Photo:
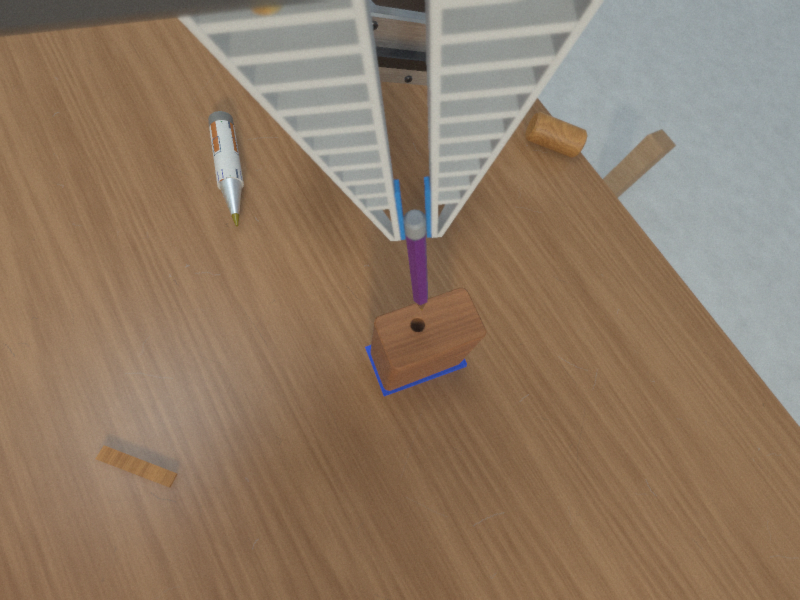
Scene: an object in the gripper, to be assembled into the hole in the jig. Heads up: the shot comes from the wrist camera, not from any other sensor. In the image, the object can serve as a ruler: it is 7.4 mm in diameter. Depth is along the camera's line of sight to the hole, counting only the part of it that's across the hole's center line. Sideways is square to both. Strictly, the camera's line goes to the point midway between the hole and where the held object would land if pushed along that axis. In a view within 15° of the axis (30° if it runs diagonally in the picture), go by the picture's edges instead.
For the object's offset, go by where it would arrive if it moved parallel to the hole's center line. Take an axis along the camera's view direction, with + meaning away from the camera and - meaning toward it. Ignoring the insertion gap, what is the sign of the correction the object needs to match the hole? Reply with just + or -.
-
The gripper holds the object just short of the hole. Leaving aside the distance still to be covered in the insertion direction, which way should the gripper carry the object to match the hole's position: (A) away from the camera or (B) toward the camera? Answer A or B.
B
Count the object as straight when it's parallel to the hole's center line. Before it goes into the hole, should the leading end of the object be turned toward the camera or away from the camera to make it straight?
toward
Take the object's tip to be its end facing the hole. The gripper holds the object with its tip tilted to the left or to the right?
The tip is tilted to the right.
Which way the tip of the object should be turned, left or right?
It should be turned to the left.
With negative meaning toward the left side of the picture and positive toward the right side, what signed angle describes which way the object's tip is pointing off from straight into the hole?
+8°
